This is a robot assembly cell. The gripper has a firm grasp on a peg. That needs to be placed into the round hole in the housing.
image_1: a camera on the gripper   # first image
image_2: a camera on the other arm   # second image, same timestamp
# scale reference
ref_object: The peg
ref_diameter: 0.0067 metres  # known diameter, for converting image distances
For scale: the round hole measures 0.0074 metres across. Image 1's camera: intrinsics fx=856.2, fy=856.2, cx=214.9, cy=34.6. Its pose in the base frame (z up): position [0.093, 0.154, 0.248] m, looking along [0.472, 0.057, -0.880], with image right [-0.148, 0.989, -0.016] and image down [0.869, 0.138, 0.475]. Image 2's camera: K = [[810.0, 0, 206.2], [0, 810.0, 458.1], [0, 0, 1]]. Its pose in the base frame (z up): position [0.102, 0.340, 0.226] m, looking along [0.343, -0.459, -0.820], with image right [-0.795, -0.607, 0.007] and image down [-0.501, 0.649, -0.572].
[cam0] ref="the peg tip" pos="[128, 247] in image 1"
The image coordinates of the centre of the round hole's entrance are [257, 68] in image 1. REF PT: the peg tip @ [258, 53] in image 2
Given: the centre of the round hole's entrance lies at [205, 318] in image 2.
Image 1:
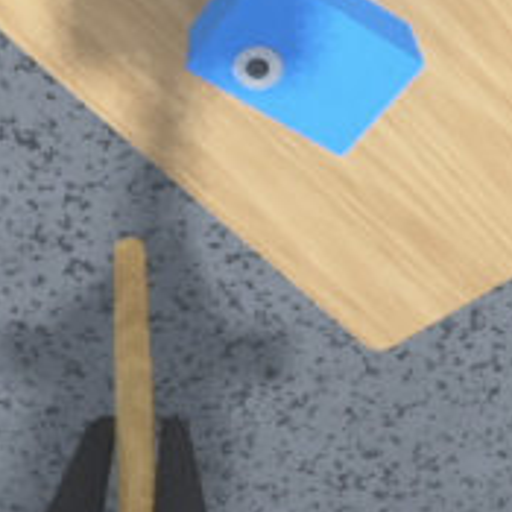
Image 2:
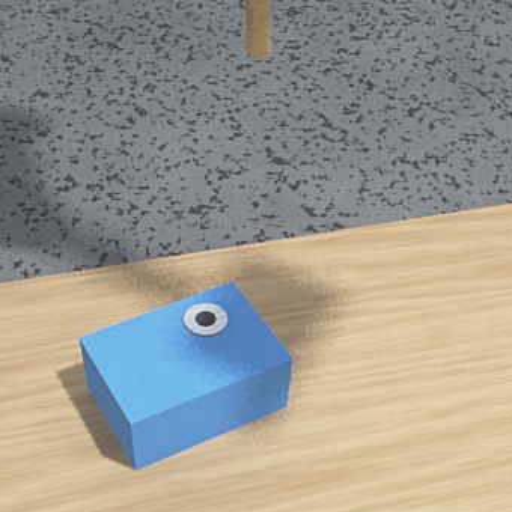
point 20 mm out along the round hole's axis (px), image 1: [259, 104]
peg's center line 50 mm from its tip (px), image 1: [135, 452]
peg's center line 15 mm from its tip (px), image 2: [257, 1]
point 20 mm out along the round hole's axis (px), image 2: [206, 274]
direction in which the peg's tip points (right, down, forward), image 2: [0.07, 0.48, 0.87]
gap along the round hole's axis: 77.3 mm
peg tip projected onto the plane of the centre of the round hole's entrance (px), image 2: [245, 264]
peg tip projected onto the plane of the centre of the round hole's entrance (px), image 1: [155, 68]
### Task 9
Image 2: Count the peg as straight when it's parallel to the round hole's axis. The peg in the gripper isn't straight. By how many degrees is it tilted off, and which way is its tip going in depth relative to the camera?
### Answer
6°, tip away from the camera
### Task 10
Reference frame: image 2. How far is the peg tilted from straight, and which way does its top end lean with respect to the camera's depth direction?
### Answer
6 degrees, top end toward the camera
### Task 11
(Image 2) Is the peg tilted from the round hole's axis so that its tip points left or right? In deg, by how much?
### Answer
right, 4°
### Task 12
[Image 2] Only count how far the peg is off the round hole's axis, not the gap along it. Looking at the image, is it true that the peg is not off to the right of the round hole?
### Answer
No
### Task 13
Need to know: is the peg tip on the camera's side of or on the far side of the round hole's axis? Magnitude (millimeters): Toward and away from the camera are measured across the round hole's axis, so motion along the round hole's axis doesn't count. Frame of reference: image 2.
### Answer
far side, 27.5 mm
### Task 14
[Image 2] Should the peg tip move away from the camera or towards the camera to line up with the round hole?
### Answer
towards
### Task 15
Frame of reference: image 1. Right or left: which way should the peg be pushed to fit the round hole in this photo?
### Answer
It should be pushed to the right.
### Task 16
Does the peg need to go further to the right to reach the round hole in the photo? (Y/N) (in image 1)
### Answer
Y
